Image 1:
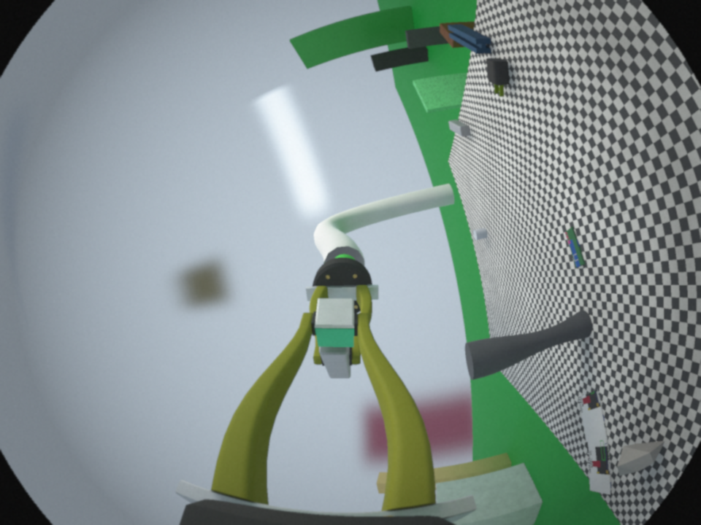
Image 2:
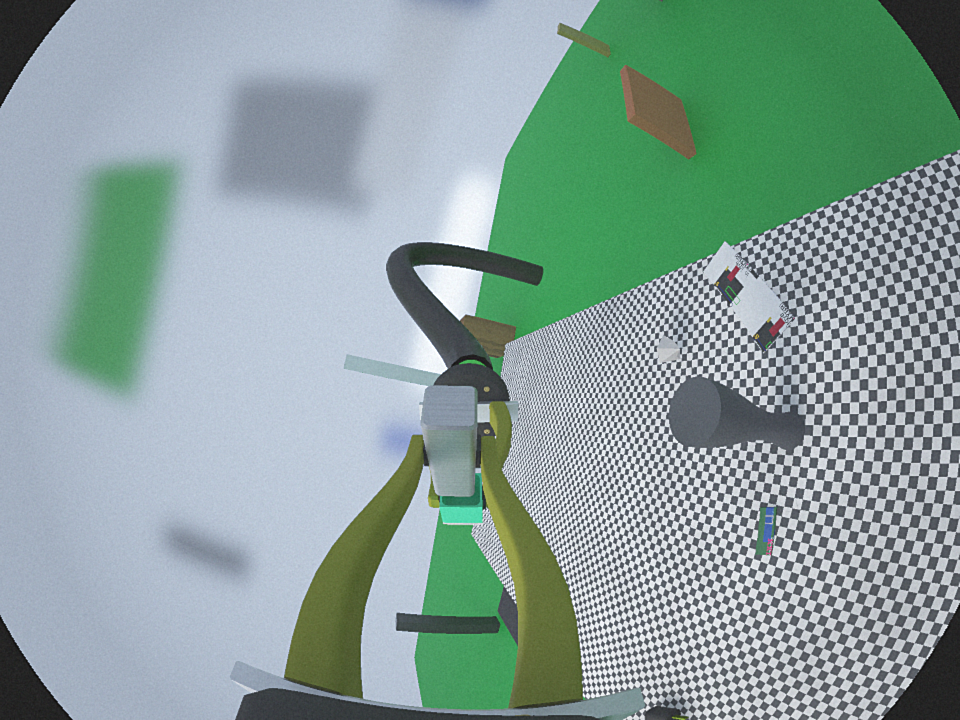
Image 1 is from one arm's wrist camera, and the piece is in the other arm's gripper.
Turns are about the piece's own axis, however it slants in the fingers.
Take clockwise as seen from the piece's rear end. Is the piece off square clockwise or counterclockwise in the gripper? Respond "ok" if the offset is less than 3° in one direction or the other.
ok
